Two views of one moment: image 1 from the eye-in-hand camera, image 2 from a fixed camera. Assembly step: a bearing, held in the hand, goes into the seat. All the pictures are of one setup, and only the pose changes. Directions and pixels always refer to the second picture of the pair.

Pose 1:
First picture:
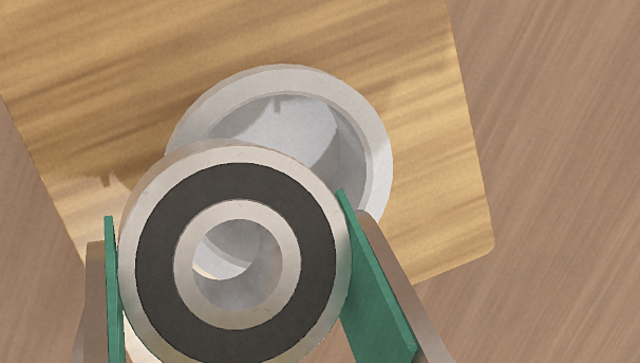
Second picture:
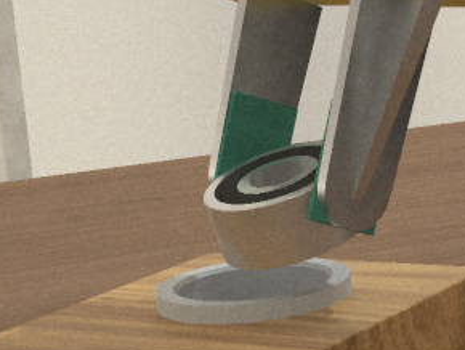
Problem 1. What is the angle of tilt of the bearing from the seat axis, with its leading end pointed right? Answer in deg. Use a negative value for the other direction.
+13

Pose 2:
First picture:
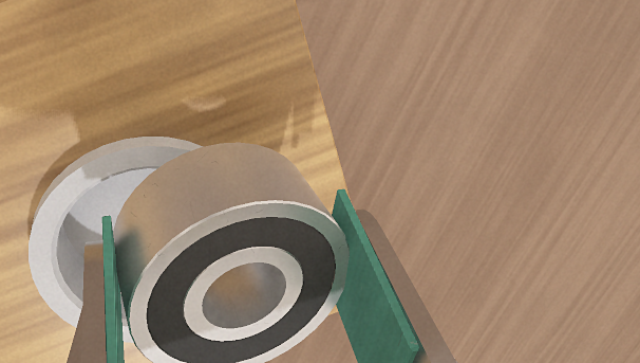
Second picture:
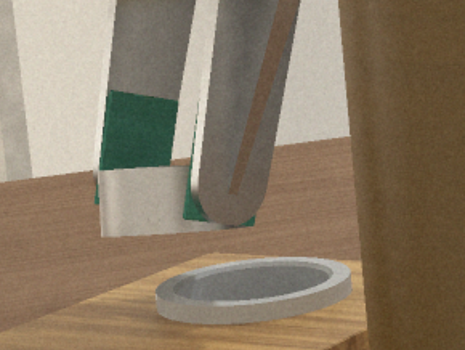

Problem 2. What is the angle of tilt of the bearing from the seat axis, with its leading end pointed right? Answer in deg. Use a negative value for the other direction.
-2
